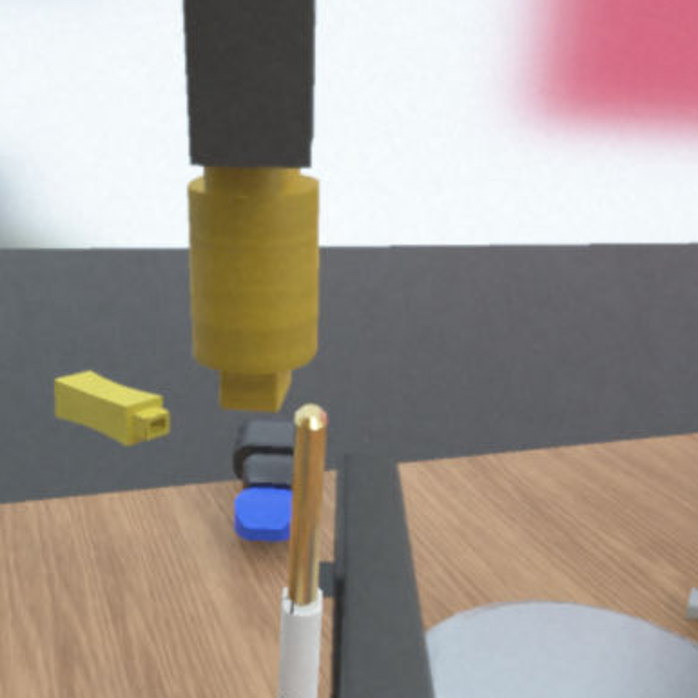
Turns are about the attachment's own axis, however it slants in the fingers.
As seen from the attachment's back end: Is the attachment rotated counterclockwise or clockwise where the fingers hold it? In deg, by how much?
Clockwise, 7.4 deg

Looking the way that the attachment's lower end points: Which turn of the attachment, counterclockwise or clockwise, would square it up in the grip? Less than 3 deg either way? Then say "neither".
Counterclockwise
